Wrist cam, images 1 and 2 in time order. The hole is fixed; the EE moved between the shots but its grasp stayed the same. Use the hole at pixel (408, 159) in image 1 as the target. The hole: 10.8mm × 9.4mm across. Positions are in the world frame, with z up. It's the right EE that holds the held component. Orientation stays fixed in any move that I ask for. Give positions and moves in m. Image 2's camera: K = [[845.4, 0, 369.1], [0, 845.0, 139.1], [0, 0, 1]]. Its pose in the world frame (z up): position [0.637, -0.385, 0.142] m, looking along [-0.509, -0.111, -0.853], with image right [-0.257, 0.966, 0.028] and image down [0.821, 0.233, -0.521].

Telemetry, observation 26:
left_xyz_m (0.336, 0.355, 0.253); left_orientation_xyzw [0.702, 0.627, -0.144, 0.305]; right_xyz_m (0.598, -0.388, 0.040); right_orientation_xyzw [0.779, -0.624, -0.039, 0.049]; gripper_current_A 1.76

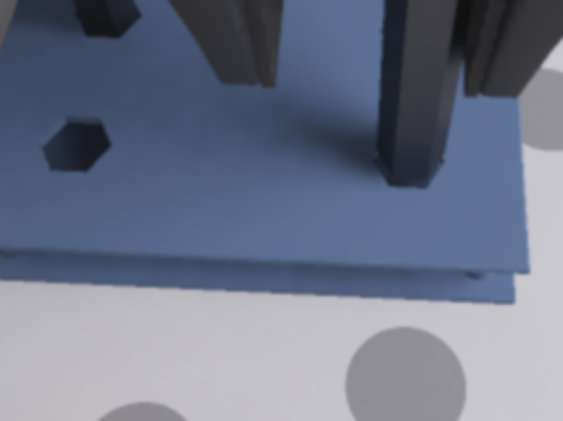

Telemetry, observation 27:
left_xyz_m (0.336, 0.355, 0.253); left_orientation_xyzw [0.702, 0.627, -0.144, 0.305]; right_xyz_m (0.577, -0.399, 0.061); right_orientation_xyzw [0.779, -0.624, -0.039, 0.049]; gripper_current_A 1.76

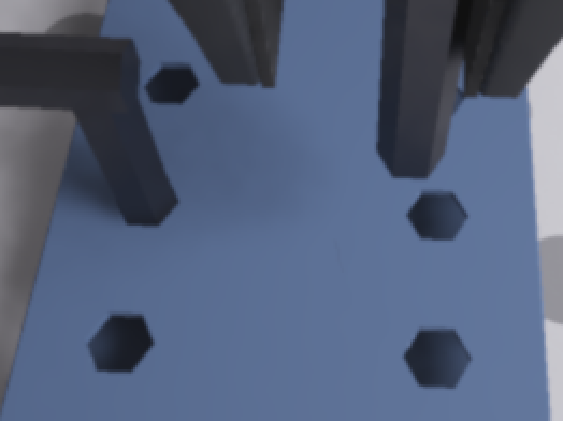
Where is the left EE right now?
(0.336, 0.355, 0.253)
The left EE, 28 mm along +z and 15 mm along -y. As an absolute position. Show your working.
Now at (0.336, 0.355, 0.253)
Move by (0.000, -0.015, 0.028)
x: 0.336 + 0.000 = 0.336
y: 0.355 - 0.015 = 0.340
z: 0.253 + 0.028 = 0.281
=> (0.336, 0.340, 0.281)
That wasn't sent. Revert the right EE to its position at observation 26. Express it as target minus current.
(0.021, 0.011, -0.021)
